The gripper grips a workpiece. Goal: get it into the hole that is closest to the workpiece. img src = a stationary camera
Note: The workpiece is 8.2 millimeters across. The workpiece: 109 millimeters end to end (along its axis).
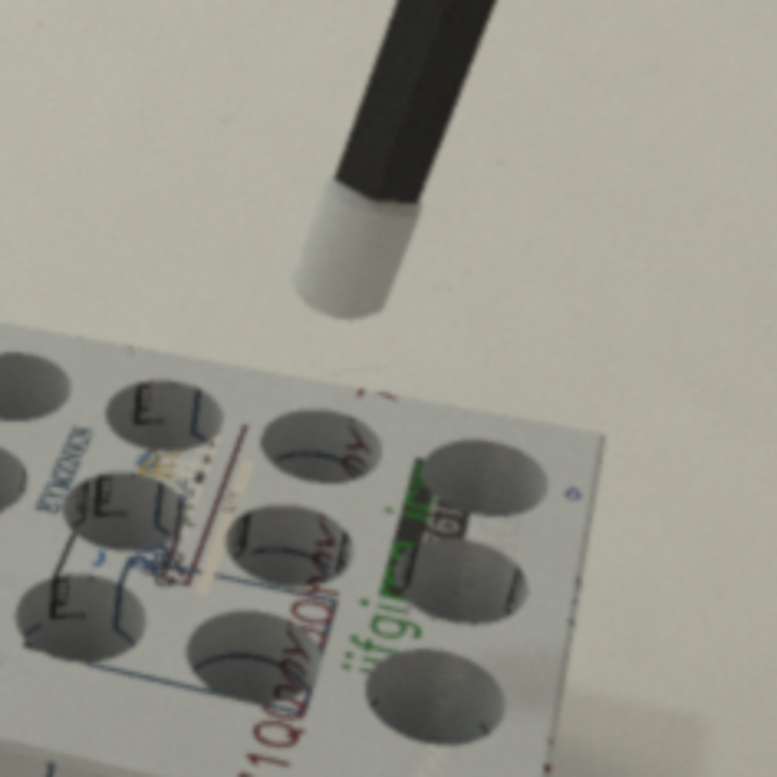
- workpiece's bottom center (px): (334, 301)
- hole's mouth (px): (253, 655)
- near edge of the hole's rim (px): (245, 701)
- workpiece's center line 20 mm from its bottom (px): (417, 76)
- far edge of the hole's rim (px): (261, 611)
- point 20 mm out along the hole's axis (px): (280, 502)
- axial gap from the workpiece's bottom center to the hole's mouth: 0.0434 m
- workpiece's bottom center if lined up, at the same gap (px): (316, 291)
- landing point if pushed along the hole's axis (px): (268, 667)

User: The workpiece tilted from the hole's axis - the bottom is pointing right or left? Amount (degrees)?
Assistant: left, 9 degrees

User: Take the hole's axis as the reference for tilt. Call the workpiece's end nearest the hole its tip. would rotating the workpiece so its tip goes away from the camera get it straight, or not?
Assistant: yes

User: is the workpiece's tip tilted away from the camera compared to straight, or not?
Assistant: no
